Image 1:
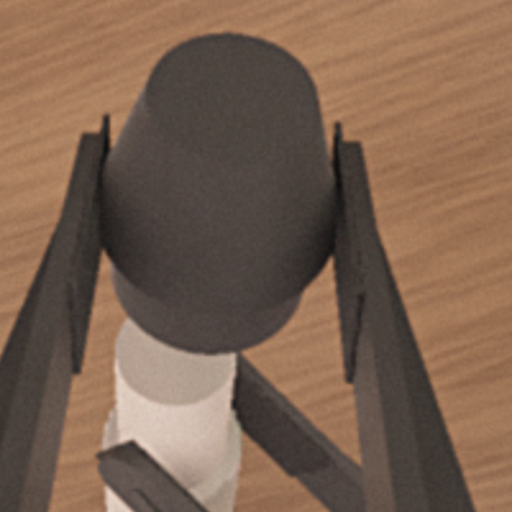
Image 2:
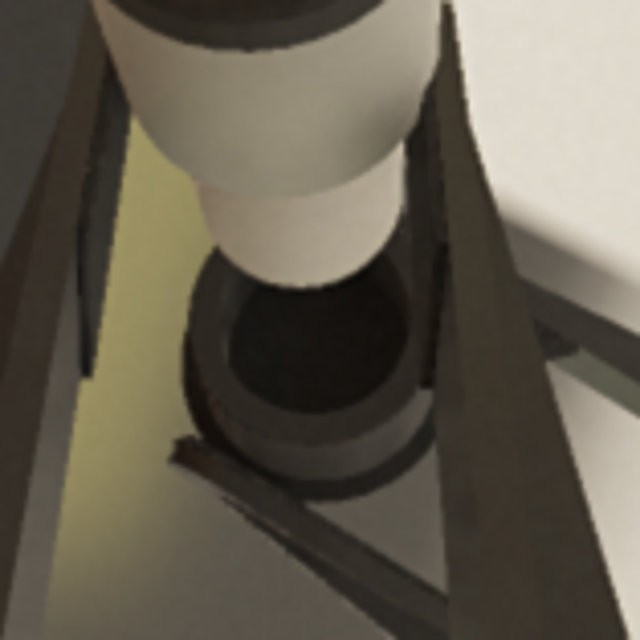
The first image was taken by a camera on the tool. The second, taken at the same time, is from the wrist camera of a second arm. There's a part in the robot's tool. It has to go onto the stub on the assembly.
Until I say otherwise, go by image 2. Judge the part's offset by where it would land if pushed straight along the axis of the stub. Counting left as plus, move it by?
-0.9 mm
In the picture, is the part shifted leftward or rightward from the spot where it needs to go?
It's shifted leftward.
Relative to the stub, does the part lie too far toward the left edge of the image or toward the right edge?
It lies too far toward the left edge.
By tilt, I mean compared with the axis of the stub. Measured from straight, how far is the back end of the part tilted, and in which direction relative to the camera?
2°, toward the camera
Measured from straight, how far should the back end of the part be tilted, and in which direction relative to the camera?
2°, away from the camera
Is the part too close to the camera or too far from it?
Too close
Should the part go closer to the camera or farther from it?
Farther
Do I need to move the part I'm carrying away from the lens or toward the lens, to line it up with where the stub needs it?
I need to move it away from the lens.
